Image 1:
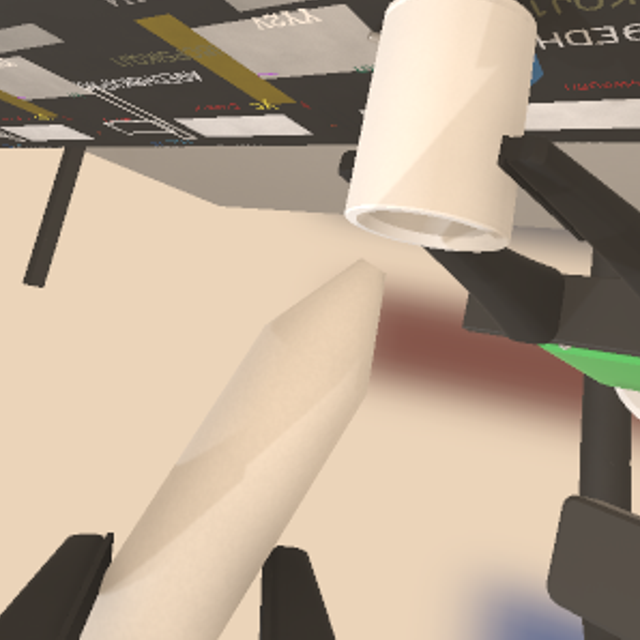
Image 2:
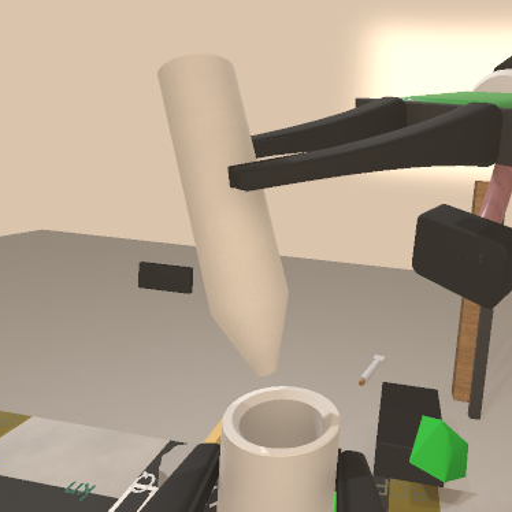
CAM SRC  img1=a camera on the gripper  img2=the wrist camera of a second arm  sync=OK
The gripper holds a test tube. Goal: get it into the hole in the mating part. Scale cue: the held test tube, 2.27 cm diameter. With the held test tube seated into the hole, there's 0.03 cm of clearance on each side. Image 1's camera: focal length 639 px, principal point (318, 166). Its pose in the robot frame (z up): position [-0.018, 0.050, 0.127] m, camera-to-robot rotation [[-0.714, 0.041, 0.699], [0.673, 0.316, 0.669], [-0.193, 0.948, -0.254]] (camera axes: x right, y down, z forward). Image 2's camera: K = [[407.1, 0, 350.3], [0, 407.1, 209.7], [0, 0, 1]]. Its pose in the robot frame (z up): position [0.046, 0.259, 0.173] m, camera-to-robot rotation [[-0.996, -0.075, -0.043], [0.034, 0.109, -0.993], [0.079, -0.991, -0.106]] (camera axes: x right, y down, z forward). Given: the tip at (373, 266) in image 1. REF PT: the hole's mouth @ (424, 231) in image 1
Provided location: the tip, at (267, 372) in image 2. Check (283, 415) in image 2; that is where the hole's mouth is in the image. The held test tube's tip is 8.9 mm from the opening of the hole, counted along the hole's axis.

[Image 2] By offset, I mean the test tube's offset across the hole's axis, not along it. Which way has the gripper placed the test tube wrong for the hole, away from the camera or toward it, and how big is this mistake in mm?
Away from the camera, 7 mm.
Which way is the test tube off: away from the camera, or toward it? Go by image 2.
away
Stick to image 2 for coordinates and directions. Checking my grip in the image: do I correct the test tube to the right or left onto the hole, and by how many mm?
Right, 5 mm
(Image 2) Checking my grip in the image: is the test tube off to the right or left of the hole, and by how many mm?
Left, 5 mm
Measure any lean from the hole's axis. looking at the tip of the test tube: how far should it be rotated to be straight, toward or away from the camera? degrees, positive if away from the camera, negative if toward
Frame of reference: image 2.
+13°
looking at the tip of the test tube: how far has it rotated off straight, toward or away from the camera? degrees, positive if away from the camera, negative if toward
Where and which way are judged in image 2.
-13°
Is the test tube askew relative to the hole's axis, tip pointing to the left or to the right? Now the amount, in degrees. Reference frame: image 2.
right, 18°
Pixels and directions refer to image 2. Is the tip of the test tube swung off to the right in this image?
Yes.
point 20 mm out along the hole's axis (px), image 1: (407, 334)
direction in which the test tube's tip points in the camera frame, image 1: [0.55, -0.83, 0.15]
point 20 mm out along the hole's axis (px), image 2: (288, 345)
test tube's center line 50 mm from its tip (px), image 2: (228, 206)
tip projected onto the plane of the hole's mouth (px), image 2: (265, 402)
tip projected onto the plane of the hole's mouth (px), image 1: (381, 222)
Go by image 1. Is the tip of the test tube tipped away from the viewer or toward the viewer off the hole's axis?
toward
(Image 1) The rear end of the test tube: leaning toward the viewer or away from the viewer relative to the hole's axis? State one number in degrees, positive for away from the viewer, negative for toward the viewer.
3
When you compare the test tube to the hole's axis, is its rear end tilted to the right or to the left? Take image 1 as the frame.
left
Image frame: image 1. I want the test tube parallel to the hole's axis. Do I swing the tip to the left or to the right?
left
